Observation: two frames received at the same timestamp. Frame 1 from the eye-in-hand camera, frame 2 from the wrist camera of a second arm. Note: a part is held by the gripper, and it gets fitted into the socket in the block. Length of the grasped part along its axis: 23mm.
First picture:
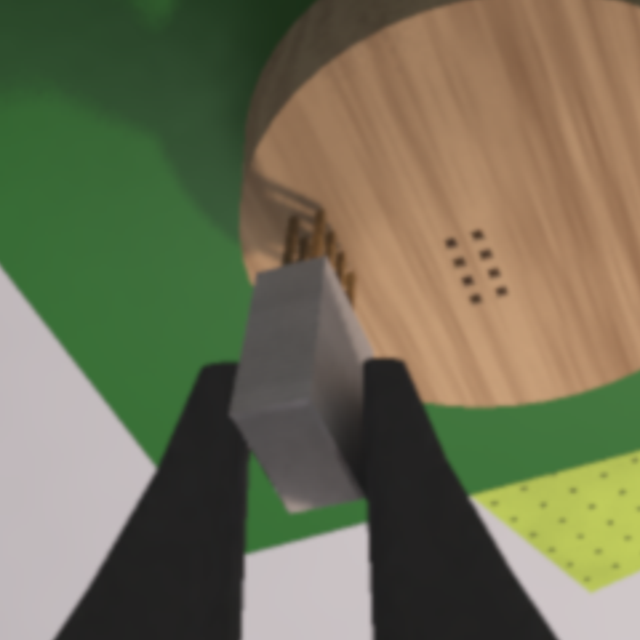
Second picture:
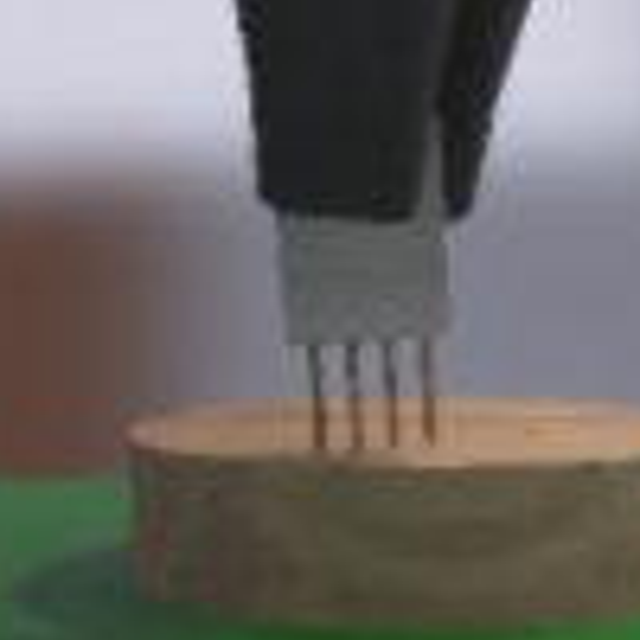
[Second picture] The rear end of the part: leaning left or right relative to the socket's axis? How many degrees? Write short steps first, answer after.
Tip at (376, 444)
10 mm back along its center line: (366, 302)
If it were straight, that would be at (374, 301)
The difference has a component of 8.0 px left
At about 14.5 px/mm, that's 8.0 / 14.5 = 0.6 mm
Its rear end leans asin(0.6 / 10) = 3° that way, so its tip points right
So: left, 3°

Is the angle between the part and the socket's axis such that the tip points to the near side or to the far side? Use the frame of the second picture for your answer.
far side

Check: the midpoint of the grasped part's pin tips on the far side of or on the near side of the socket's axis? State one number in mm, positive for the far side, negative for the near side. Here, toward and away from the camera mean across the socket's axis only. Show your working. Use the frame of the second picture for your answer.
The second picture: tip at (376, 444), socket at (481, 431)
The first picture: tip at (323, 247), socket at (476, 268)
Let g be the gap along the axis, d the offset away from the second picture's camera, and s the offset to the right in the second picture
s ≈ -7.8 mm
In the second picture it looks -0.9 mm out along the axis: 0.99 g + 0.11 d = -0.9
In the first picture it looks -13.0 mm across the axis (right is positive): 0.99 d + 0.12 s = -13.0
Solving: g = 0.4 mm, d = -12.2 mm
So: -12.2

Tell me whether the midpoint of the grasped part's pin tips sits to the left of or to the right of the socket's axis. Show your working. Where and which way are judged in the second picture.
Tip at (376, 444), socket at (481, 431)
Gap along the axis ≈ 0.5 mm
Pushed straight in, it lands at (376, 450)
Its miss has a component of 105.3 px left
Scale that way ≈ 13.58 px/mm
Offset = 105.3 / 13.58 = 7.8 mm
So: left

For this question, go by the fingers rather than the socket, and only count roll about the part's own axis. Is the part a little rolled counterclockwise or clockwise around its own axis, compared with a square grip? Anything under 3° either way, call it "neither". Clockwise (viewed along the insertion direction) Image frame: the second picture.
counterclockwise

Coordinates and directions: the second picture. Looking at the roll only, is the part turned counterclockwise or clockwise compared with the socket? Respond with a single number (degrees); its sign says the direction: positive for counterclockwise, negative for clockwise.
0

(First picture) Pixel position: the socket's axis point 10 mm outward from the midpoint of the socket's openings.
(492, 352)

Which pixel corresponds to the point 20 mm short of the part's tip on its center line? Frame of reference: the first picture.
(302, 430)

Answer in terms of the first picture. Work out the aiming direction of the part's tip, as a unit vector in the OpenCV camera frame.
[0.06, -0.52, 0.85]

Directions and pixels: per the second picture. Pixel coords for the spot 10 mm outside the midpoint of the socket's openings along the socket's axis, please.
(481, 302)

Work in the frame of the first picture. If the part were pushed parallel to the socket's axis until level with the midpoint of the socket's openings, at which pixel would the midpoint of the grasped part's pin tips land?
(323, 243)
